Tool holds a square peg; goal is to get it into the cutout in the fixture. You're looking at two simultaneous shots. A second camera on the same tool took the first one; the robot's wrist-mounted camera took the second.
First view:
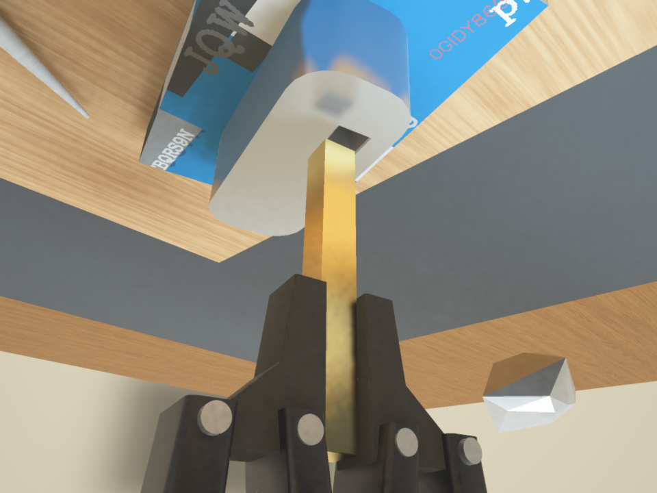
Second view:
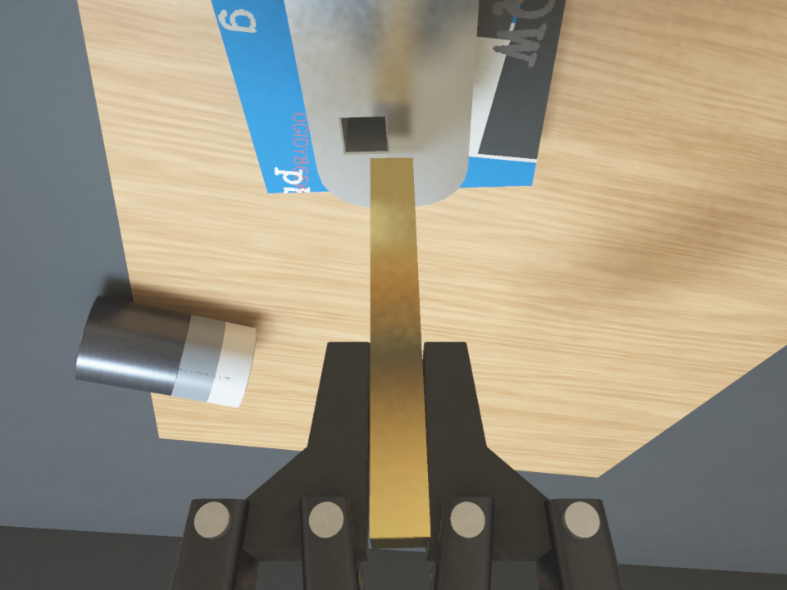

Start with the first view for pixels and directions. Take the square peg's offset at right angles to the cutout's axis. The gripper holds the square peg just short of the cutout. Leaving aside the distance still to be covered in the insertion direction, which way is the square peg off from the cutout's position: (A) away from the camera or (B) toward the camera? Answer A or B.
B
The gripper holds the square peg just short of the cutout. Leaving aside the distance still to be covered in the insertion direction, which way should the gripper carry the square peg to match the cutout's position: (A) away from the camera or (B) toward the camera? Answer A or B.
A
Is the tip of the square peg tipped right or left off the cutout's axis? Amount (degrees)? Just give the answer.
Left, 1°
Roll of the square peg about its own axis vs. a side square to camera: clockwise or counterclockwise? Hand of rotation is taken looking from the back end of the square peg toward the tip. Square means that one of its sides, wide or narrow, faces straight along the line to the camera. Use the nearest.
Clockwise
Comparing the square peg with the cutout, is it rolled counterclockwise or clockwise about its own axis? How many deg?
Clockwise, 2°
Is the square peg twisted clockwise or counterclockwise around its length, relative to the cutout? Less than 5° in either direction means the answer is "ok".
ok
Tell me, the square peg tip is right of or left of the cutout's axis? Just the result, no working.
Left
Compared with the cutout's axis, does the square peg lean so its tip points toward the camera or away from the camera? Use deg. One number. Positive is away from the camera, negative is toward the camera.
5
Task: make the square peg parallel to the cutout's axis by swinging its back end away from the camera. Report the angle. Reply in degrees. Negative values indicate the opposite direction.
5
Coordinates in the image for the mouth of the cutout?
(345, 142)
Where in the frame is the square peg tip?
(331, 154)
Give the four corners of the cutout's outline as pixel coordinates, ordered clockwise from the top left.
(339, 126), (369, 138), (351, 156), (322, 145)
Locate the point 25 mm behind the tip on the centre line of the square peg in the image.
(329, 241)
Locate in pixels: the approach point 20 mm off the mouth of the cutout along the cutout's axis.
(343, 208)
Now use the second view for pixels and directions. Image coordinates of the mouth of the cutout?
(364, 136)
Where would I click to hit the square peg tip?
(391, 171)
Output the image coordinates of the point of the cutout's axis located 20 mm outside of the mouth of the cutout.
(361, 208)
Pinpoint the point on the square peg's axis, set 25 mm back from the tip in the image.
(394, 279)
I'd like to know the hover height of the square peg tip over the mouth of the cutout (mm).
7.7 mm
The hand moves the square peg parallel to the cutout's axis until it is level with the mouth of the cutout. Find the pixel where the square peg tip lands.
(391, 145)
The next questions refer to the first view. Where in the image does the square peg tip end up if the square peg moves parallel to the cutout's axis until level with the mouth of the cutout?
(332, 129)
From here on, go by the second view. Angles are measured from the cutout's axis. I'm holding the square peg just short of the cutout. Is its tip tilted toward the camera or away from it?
Toward the camera.
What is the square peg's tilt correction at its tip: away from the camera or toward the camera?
The tip needs 5° away from the camera.
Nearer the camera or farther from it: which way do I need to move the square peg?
Nearer the camera.
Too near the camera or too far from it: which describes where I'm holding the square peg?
Too far from it.
